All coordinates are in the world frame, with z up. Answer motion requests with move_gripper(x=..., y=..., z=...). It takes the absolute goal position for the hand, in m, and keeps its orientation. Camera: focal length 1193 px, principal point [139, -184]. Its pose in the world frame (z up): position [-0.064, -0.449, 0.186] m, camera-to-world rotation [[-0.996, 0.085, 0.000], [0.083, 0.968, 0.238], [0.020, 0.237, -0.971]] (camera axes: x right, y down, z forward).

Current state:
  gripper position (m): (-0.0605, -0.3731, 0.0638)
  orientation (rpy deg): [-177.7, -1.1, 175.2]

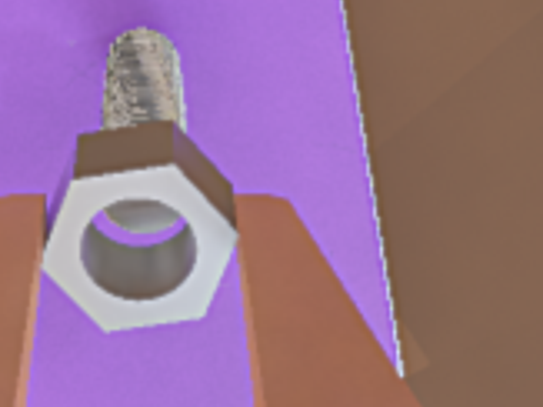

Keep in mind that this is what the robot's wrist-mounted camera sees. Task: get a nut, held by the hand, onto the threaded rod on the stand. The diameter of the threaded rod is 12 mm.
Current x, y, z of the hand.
(-0.0605, -0.3731, 0.0638)
